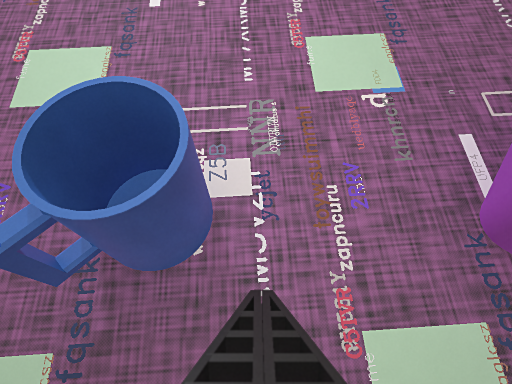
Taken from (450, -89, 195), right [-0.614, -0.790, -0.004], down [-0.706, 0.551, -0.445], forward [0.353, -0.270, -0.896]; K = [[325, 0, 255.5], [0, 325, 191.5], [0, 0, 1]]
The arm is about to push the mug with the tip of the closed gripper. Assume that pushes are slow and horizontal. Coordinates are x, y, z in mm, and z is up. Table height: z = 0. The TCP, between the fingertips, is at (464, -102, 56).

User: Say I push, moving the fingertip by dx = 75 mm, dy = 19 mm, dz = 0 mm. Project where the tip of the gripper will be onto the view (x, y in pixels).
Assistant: (132, 195)

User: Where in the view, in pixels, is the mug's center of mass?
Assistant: (129, 197)

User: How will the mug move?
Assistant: It slides along with almost no turn.

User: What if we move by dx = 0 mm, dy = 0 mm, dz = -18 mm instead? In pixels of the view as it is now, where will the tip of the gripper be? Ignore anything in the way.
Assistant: (261, 306)

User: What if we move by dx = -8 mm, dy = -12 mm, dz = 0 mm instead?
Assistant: (297, 297)

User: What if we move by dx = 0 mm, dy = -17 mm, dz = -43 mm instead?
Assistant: (285, 292)
